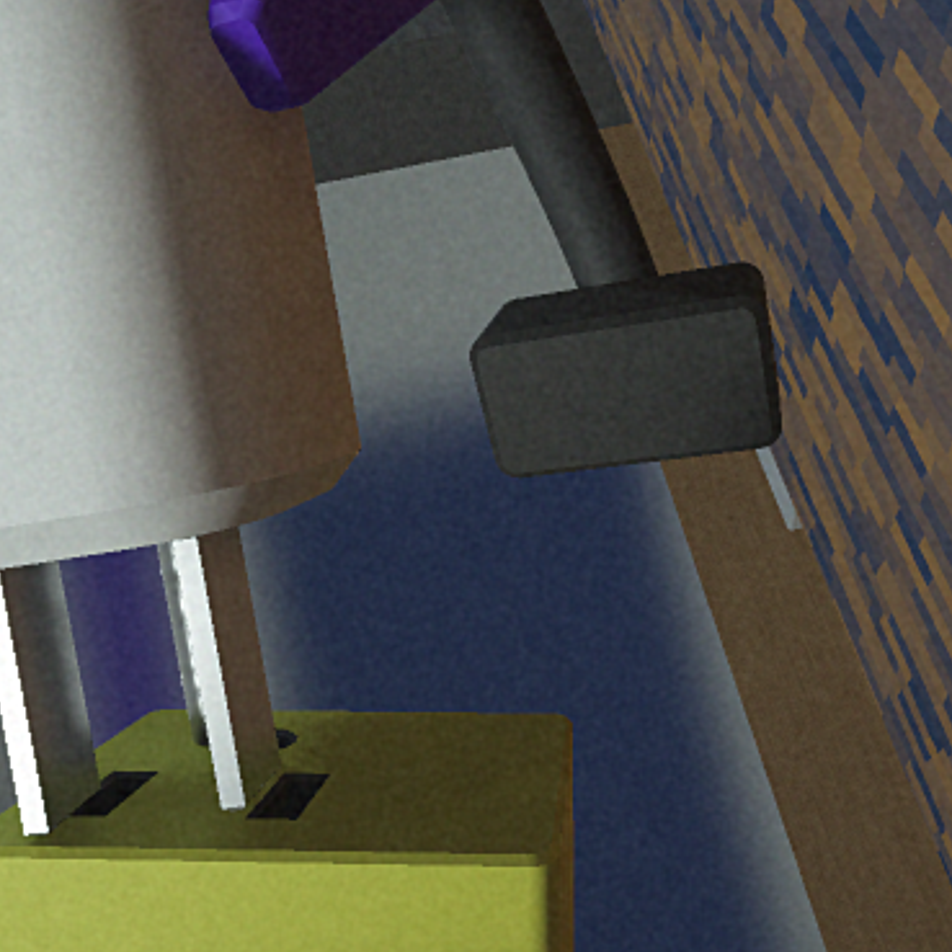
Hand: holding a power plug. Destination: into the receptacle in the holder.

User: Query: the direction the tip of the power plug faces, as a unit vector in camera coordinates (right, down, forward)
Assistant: [0.16, 0.99, 0.05]

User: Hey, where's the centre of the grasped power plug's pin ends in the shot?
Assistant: (193, 770)

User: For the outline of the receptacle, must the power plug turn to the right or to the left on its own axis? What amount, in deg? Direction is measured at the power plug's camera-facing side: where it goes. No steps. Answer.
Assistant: Right, 2 deg

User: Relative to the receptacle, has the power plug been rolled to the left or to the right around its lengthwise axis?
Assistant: Left

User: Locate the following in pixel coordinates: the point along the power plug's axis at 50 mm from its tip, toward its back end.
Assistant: (59, 44)

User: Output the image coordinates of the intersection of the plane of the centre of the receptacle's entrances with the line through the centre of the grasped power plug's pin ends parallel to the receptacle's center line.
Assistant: (193, 793)

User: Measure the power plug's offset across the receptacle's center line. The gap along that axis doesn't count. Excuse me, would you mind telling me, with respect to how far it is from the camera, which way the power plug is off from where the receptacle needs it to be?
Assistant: Too near the camera

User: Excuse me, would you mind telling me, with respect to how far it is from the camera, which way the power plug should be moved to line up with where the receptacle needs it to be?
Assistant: Farther from the camera

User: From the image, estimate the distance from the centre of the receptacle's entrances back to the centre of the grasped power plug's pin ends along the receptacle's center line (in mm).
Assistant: 2 mm

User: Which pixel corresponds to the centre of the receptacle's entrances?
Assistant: (226, 767)

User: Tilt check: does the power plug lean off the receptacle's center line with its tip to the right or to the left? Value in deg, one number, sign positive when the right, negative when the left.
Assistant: 9

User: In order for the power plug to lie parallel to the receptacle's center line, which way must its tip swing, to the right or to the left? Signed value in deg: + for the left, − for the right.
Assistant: 9

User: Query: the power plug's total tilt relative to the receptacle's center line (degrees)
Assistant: 9 deg
